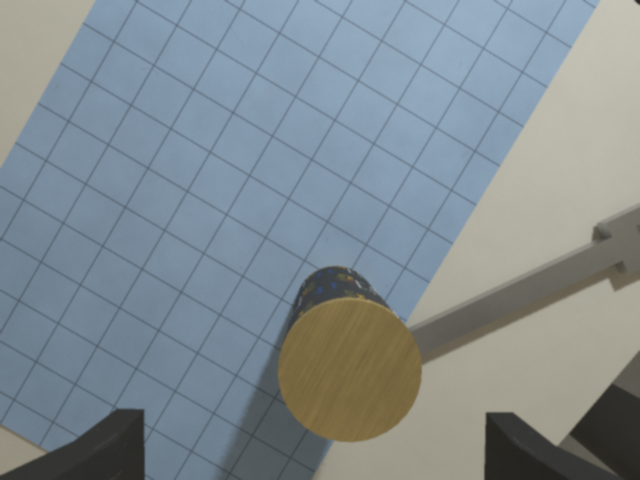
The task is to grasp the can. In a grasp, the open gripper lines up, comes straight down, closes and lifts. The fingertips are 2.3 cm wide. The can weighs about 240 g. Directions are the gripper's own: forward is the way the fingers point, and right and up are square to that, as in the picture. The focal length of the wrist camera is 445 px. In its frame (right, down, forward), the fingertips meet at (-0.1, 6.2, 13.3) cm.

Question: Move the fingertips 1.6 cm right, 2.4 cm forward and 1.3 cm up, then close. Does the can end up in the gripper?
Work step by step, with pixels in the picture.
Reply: Open fingertips: (216, 376) and (504, 379)
Their height above the table: 14.0 cm
Way in: clear.
Between the pads: nothing. They close 0.6 cm short of it.
Answer: No.

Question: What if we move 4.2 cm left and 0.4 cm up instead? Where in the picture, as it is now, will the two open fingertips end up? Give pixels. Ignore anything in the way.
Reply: (2, 431) and (343, 434)

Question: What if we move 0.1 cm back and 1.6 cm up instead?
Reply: (143, 395) and (487, 398)

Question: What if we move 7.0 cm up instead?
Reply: (144, 212) and (490, 216)

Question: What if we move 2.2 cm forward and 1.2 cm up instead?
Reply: (169, 382) and (461, 384)
